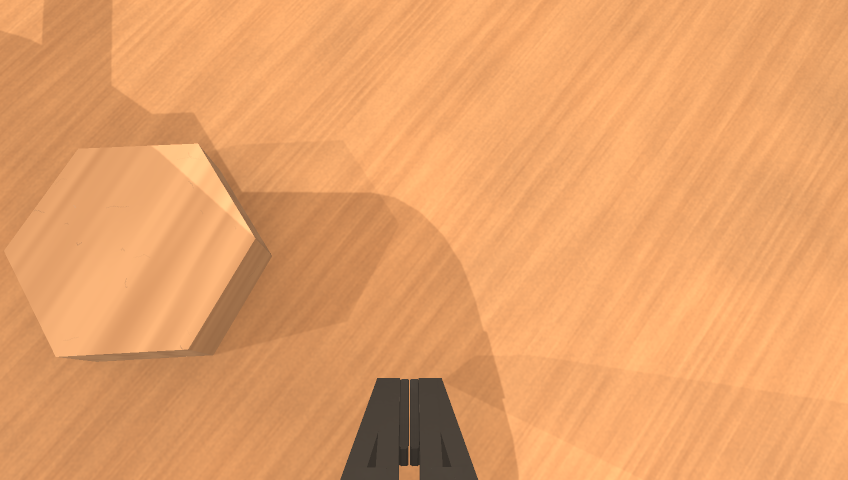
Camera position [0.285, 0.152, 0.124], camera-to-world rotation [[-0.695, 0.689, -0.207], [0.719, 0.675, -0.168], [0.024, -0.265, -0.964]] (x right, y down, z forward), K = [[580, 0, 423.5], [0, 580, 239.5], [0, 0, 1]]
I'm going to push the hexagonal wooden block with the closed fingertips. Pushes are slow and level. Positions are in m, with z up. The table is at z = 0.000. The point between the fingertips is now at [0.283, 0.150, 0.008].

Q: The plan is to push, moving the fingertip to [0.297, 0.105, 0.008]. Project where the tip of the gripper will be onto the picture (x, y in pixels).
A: [199, 279]

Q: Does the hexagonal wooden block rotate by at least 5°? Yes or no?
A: No

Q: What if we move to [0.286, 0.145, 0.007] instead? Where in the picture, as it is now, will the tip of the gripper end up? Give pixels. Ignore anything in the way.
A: [378, 379]

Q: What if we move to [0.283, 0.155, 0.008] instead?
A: [426, 405]

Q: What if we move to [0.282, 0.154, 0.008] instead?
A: [423, 397]
